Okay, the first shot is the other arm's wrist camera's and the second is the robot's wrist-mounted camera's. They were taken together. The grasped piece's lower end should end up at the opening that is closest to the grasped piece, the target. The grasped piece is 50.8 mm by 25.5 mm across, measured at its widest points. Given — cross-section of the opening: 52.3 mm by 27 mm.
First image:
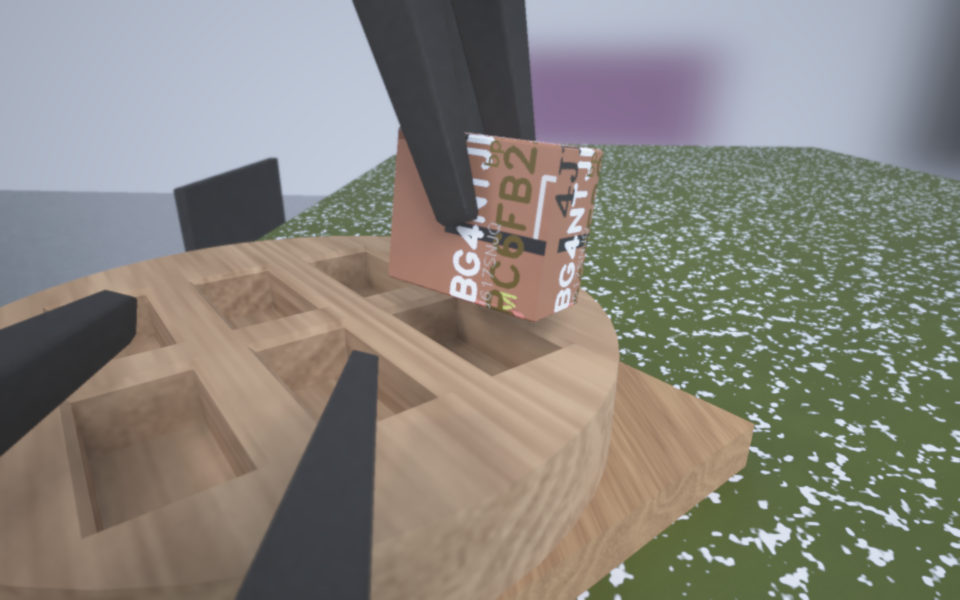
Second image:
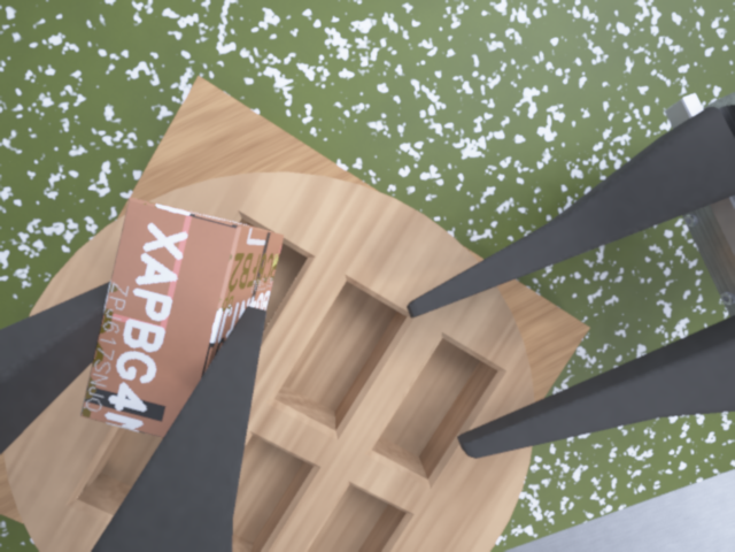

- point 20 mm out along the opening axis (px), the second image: (223, 313)
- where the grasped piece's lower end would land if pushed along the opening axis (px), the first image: (480, 325)

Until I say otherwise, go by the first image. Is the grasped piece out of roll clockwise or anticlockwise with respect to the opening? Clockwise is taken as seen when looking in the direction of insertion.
anticlockwise
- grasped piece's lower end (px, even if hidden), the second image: (228, 300)
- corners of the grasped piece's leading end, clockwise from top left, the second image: (210, 217), (282, 236), (246, 381), (176, 362)
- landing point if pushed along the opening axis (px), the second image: (236, 294)
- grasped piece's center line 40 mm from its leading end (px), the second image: (167, 320)
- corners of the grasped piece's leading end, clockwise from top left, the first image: (391, 277), (440, 267), (573, 305), (533, 322)

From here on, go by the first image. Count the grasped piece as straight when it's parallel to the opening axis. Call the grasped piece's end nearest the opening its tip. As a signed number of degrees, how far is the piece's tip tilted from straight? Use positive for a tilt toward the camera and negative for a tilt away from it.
+5°
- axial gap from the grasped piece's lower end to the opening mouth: 11 mm
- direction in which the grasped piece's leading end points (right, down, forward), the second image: [0.02, -0.06, 1.00]
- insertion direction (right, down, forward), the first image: [0.00, 0.93, 0.37]
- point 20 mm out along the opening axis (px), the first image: (472, 262)

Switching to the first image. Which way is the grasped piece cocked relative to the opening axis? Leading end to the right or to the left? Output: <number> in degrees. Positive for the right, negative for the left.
-6

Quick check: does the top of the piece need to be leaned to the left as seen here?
Yes.
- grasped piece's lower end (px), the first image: (480, 290)

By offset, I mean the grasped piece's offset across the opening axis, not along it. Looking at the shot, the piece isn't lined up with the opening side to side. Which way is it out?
Right
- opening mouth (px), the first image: (472, 324)
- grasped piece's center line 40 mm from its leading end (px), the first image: (497, 152)

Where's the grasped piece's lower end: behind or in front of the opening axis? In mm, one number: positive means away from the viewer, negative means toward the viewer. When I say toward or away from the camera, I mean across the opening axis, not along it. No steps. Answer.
-1
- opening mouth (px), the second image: (237, 301)
